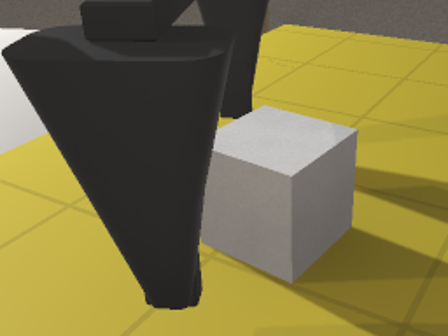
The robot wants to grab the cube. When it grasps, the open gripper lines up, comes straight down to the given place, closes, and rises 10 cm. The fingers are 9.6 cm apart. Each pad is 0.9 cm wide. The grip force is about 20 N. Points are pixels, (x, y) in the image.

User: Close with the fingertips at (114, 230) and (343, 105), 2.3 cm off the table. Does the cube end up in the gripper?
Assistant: Yes.
